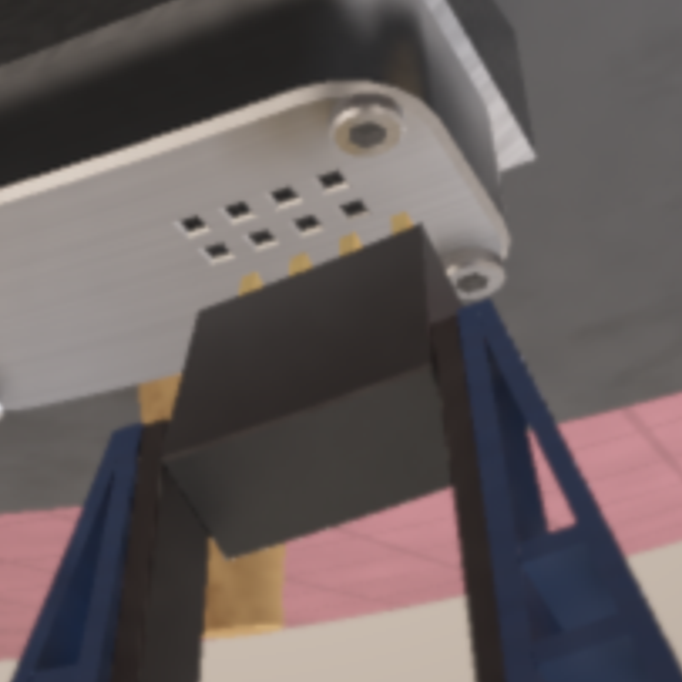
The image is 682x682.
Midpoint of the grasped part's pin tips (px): (337, 273)
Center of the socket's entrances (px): (272, 219)
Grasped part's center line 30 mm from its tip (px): (324, 465)
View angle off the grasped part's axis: 29 degrees
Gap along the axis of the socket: 8 mm
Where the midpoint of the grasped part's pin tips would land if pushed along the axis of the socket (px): (335, 204)
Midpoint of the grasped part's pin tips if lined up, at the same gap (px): (271, 287)
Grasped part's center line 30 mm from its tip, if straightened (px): (344, 566)
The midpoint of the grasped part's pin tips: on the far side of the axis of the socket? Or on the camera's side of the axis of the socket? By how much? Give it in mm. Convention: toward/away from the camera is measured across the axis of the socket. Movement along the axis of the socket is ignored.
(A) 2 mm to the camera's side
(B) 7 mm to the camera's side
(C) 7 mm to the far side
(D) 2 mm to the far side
A
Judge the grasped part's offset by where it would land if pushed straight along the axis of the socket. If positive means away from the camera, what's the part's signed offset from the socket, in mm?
-2 mm
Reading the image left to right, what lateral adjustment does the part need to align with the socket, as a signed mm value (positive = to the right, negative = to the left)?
-6 mm
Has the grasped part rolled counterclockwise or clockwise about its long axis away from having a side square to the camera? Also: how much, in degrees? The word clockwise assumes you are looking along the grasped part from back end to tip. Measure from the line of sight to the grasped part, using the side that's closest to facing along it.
Counterclockwise, 28 degrees
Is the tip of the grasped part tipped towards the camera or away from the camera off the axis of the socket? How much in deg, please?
Away, 26 degrees
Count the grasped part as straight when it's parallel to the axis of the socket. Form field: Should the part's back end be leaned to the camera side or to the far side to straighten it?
The back end should be leaned 26° to the far side.
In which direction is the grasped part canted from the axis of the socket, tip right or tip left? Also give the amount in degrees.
Right, 3 degrees
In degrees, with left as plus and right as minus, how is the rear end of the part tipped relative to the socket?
+3°
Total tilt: 26 degrees
